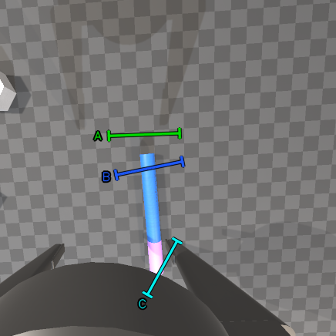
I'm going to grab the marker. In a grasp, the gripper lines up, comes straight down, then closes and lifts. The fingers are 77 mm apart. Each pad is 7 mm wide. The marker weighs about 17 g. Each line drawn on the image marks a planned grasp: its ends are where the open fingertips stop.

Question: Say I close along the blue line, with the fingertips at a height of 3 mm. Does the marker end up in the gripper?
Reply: Yes.
